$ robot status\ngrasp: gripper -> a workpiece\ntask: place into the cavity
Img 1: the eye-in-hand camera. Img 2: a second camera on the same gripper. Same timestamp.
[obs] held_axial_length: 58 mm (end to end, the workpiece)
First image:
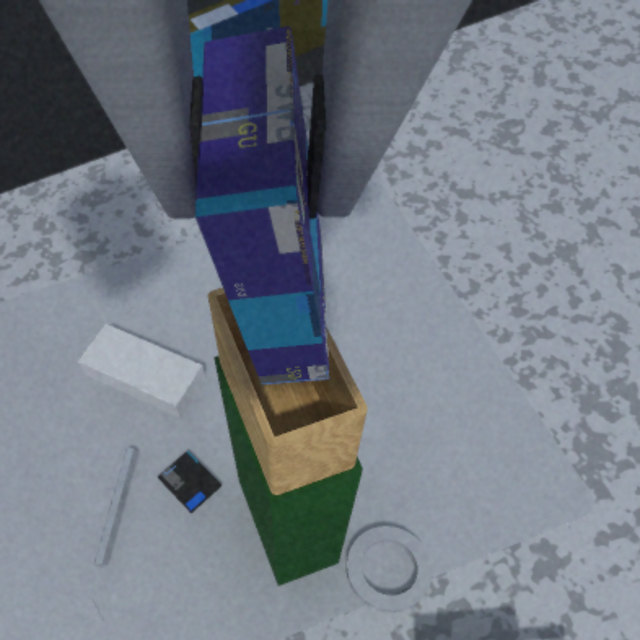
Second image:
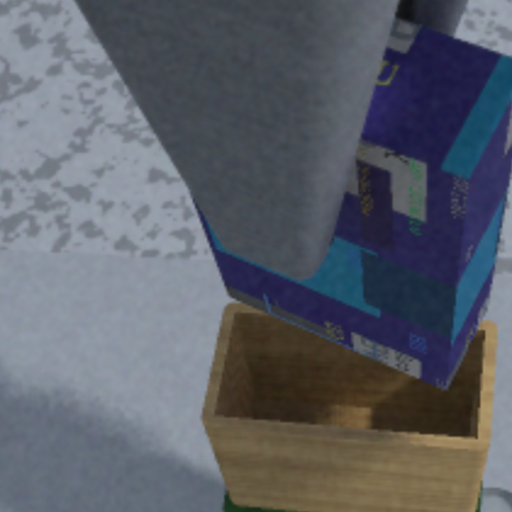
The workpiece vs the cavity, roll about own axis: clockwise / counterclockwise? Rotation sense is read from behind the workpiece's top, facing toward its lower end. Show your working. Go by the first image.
Across its lower end, its midline runs from (263, 312) to (323, 306)
Matched to the cavity, that would run from (265, 321) to (321, 298)
So it's rolled about 20° clockwise
So: clockwise
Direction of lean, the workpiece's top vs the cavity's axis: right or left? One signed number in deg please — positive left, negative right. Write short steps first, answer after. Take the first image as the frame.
Lower end at (293, 309)
50 mm back along its center line: (254, 151)
If it were straight, that would be at (293, 137)
The difference has a component of 39.1 px left
At about 5.82 px/mm, that's 39.1 / 5.82 = 6.7 mm
Its top leans asin(6.7 / 50) = 8° that way, so its lower end points right
So: 8
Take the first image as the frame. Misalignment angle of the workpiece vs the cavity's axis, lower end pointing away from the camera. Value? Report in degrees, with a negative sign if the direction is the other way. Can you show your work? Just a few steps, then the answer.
If it were straight, the workpiece would be seen about 36° from end-on
It's seen about 34° from end-on
Its top leans 36 - 34 = 2° closer to the camera, so its lower end points farther from the camera
So: 2
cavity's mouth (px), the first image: (282, 348)
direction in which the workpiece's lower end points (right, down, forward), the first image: [0.20, 0.43, 0.88]
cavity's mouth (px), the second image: (350, 372)
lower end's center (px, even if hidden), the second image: (356, 304)
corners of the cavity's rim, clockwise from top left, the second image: (234, 311), (485, 330), (477, 438), (213, 415)
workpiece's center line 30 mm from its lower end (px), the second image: (344, 202)
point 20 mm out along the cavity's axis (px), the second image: (346, 308)
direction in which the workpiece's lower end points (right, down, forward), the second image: [0.10, 0.29, 0.95]
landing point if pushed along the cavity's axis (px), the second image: (359, 361)
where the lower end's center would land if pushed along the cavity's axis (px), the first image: (293, 349)
